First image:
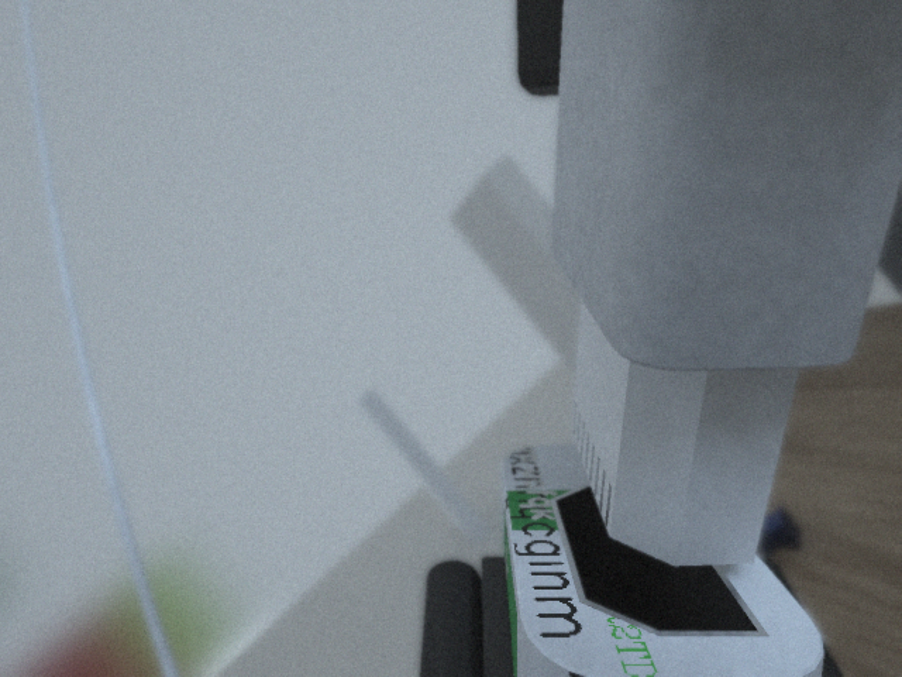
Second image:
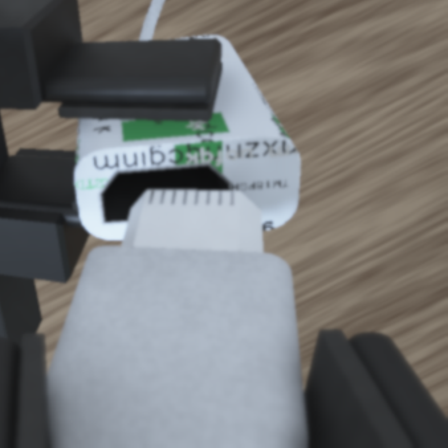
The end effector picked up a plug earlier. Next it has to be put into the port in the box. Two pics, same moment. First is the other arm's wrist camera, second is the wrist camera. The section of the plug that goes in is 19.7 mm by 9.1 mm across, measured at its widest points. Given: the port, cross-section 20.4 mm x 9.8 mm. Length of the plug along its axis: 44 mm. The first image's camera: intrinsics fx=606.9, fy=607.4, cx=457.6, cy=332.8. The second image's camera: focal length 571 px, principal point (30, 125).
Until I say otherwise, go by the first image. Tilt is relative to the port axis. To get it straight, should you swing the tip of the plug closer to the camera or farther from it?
closer

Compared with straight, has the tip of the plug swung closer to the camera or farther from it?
farther

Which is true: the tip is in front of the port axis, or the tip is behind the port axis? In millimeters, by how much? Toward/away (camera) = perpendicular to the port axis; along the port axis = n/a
Behind, 4.6 mm

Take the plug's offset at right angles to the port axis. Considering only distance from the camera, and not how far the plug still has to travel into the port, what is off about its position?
It is too far from the camera

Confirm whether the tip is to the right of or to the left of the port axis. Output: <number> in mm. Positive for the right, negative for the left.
0.6

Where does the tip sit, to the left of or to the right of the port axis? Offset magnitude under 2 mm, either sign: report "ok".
ok

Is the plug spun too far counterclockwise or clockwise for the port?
Counterclockwise

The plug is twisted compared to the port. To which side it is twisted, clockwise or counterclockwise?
Counterclockwise

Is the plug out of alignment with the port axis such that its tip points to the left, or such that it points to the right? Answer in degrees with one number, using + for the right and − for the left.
-4

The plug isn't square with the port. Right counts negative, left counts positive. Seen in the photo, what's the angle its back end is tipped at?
-4°
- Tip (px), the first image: (641, 479)
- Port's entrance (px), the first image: (631, 542)
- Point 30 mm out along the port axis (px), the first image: (648, 136)
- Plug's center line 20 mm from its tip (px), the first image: (673, 242)
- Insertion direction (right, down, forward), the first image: [0.02, 0.98, 0.19]
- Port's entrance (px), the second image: (164, 194)
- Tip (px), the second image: (194, 213)
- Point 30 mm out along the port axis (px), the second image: (190, 338)
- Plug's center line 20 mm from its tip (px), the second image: (183, 306)
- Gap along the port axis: 3.3 mm
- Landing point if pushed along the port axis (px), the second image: (191, 201)
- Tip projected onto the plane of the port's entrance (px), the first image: (640, 515)
